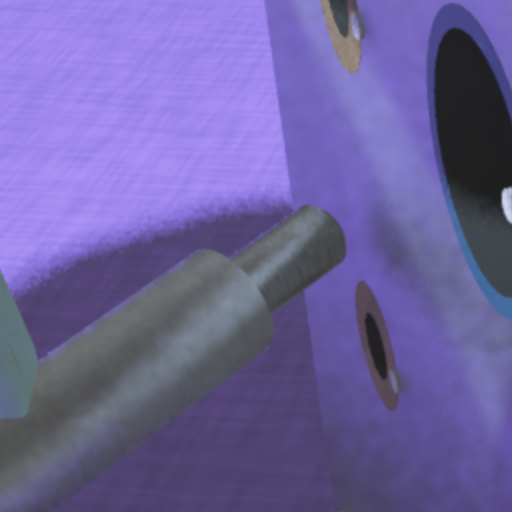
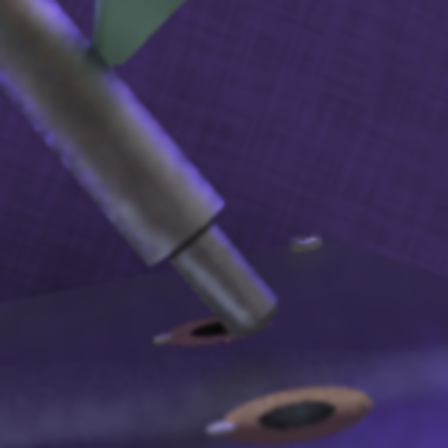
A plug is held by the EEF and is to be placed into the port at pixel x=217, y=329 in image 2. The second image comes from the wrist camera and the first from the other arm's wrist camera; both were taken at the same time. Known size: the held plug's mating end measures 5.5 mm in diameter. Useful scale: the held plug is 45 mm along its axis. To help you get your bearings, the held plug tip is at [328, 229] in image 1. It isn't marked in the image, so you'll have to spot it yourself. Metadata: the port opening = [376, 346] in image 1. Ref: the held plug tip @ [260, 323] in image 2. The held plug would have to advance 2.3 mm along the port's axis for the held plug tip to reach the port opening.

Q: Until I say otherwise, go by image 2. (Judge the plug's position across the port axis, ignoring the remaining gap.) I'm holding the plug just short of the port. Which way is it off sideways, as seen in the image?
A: Right.

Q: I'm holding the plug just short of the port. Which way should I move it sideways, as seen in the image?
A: Left.

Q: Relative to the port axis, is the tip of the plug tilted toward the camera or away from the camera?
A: toward

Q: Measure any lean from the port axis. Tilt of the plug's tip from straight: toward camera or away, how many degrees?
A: Toward, 2°

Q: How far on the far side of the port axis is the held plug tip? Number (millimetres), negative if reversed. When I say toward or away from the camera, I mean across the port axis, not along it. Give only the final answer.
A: -9.8

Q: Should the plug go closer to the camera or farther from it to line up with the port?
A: Farther

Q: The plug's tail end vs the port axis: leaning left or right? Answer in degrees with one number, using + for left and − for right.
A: 30
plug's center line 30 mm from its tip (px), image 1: [40, 439]
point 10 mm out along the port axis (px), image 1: [260, 374]
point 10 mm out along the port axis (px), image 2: [201, 236]
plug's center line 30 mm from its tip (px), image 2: [57, 79]
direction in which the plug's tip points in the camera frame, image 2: [0.63, 0.76, -0.16]
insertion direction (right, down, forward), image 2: [0.18, 0.98, -0.04]
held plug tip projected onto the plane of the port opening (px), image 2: [263, 346]
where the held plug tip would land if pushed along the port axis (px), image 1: [355, 223]

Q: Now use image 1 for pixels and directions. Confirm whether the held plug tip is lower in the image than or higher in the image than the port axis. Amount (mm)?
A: higher, 10.2 mm

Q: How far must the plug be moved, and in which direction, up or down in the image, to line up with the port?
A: 10.2 mm down
